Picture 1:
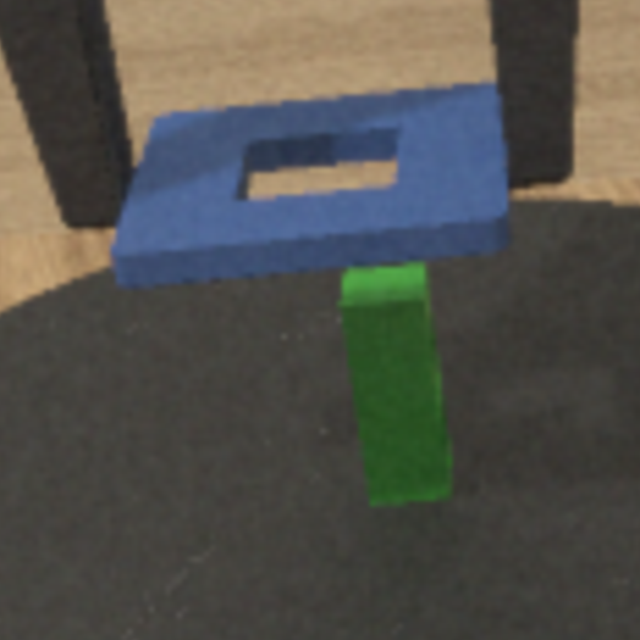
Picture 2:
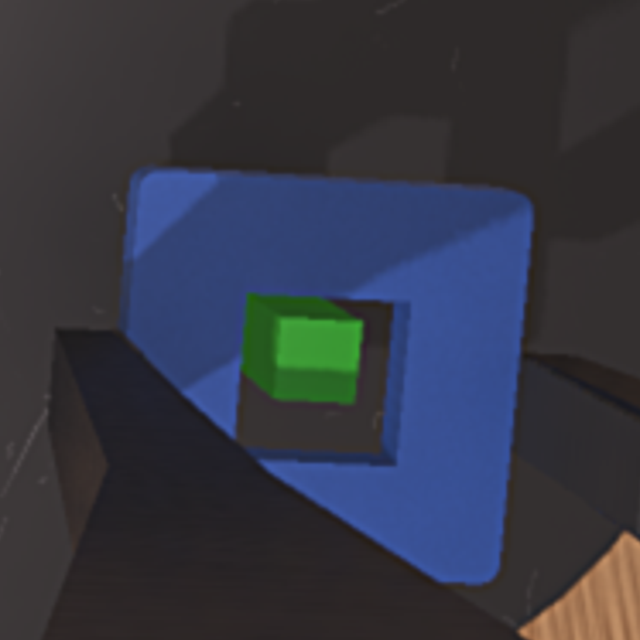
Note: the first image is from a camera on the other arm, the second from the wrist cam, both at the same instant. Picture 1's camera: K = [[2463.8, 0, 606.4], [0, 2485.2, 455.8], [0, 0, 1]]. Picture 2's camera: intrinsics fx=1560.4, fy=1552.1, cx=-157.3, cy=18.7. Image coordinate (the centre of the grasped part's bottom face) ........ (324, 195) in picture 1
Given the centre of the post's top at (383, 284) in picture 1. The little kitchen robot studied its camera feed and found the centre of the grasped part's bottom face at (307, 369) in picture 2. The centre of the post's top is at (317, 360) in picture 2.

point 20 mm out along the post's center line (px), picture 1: (361, 129)
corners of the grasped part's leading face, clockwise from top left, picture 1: (160, 145), (507, 111), (511, 252), (114, 291)
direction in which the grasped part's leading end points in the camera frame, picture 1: [0.09, 0.88, 0.48]
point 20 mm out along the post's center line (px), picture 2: (386, 411)
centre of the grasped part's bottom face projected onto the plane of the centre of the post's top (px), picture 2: (273, 343)
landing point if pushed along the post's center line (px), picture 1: (337, 282)
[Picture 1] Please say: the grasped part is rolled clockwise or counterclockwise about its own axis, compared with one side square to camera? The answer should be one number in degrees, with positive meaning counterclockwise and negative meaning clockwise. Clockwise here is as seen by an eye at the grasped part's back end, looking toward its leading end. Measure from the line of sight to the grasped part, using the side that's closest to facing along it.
-6.5
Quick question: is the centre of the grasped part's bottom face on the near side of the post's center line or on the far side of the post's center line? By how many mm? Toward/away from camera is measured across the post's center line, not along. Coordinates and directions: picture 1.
far side, 2.5 mm
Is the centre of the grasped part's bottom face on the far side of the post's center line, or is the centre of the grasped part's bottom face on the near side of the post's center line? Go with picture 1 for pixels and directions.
far side
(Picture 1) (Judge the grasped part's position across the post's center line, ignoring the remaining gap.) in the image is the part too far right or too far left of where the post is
too far left
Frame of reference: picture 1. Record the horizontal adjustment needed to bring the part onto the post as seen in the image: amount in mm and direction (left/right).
5.5 mm right
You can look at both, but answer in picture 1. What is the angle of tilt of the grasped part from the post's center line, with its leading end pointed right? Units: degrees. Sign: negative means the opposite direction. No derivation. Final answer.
0.0
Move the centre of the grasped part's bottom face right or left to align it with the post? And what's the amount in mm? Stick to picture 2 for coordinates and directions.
right, 5.6 mm
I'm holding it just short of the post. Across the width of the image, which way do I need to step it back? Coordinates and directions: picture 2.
To the right.
